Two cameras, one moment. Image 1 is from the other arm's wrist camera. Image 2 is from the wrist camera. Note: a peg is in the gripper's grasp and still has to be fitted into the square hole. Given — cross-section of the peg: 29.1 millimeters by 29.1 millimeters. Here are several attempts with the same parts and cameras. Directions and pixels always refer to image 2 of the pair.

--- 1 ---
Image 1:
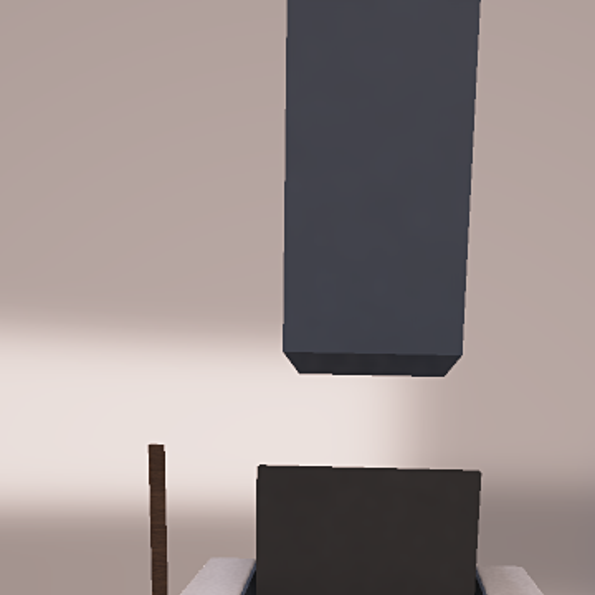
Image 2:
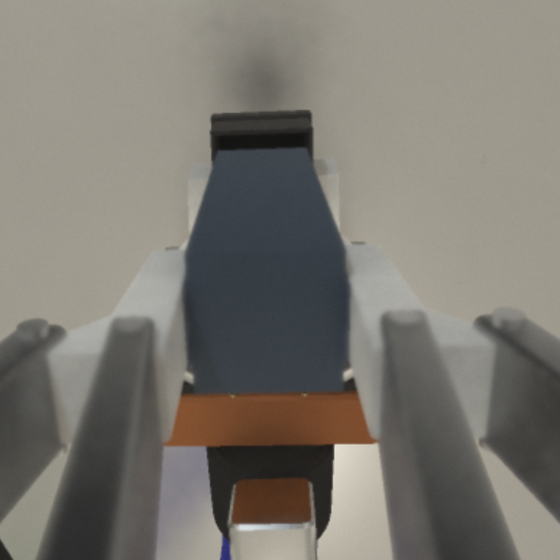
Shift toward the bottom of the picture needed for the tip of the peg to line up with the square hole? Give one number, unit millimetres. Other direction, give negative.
0
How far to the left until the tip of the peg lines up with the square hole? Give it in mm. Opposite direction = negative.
0
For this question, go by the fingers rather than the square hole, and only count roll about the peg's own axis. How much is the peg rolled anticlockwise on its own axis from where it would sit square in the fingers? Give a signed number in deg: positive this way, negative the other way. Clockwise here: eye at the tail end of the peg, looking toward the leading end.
0
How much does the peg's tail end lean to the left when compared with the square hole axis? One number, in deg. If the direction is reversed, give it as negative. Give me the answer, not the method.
0
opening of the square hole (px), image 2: (262, 180)

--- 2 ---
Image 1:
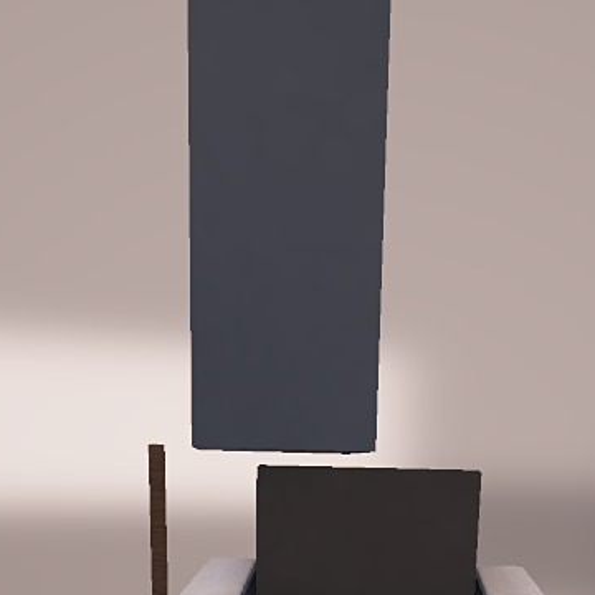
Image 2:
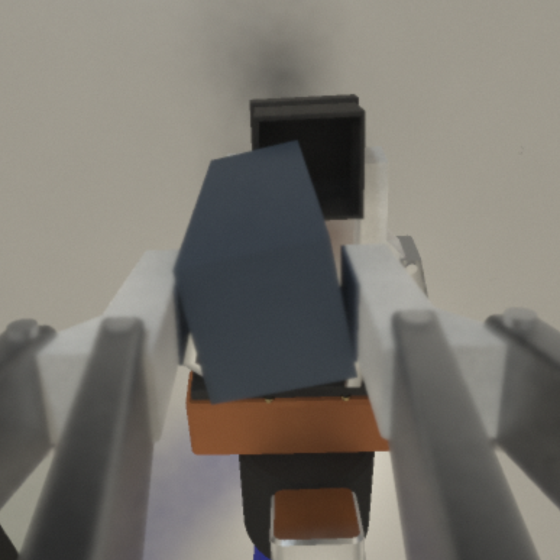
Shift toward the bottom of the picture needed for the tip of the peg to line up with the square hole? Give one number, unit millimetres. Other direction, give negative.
-7
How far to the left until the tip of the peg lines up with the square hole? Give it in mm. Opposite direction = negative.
-15
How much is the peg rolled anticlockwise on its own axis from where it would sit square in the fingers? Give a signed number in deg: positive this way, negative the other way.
+11
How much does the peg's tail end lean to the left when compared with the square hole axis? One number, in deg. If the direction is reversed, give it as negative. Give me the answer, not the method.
0
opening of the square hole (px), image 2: (310, 169)
